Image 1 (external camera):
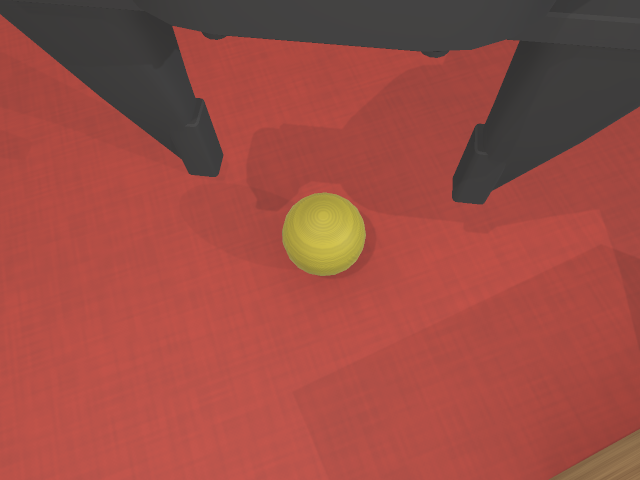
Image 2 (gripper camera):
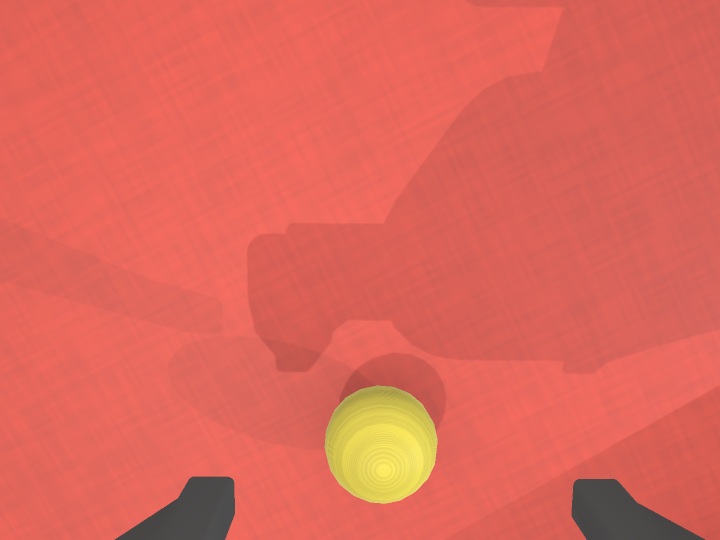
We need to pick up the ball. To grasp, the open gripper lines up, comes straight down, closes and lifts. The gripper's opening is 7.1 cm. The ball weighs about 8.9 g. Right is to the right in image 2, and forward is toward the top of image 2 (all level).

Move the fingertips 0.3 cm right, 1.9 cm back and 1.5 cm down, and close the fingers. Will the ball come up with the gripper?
No.

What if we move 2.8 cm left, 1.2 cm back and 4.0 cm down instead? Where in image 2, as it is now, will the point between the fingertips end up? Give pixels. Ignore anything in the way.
(292, 460)

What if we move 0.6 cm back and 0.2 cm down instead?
(402, 518)

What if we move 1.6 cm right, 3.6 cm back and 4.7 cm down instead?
(442, 522)

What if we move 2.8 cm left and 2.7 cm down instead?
(287, 439)
